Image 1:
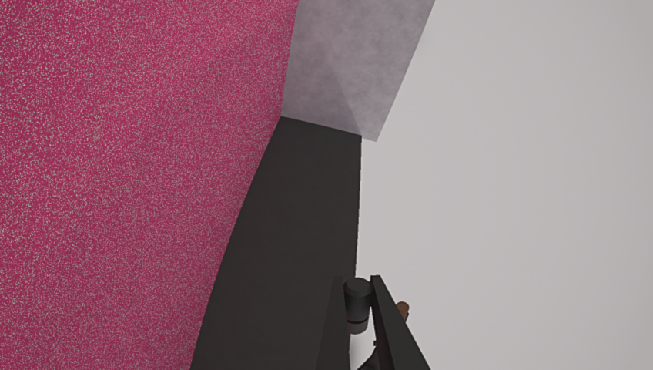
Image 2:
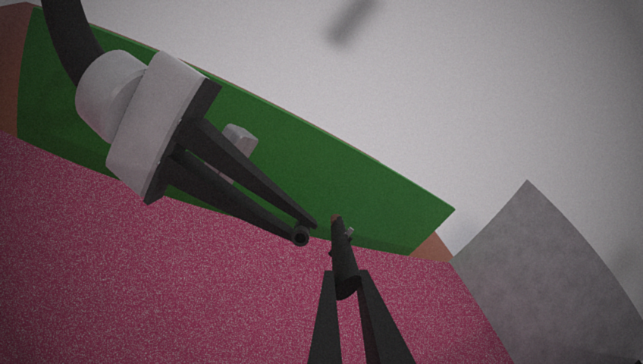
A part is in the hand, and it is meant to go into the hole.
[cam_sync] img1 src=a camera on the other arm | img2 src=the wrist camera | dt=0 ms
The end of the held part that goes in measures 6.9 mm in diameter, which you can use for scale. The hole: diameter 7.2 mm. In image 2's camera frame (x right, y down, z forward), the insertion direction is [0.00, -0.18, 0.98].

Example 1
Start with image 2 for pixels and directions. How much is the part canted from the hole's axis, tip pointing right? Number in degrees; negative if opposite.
-1

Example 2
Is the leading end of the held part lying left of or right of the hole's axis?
Right

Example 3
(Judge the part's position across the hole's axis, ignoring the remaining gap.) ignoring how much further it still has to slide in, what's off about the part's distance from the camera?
it's too close

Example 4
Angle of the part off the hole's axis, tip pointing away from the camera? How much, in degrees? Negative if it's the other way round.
-6

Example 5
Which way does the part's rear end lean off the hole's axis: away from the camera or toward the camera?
Away
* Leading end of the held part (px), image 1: x=402, y=306
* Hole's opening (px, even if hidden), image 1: x=354, y=324
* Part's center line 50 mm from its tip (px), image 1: x=380, y=357
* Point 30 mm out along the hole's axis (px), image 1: x=350, y=361
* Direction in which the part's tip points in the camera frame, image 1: [0.08, -0.93, -0.37]
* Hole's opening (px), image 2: x=300, y=238
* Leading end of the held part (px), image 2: x=335, y=218
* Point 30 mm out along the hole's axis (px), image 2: x=295, y=260
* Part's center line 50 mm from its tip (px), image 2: x=343, y=264
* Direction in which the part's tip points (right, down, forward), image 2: [-0.02, -0.28, 0.96]
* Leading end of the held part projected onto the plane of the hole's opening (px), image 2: x=335, y=218
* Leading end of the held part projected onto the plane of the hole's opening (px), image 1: x=403, y=305

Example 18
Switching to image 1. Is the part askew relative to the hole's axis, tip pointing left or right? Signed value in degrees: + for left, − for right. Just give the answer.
-6

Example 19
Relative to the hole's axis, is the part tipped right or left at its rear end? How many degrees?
Left, 6 deg
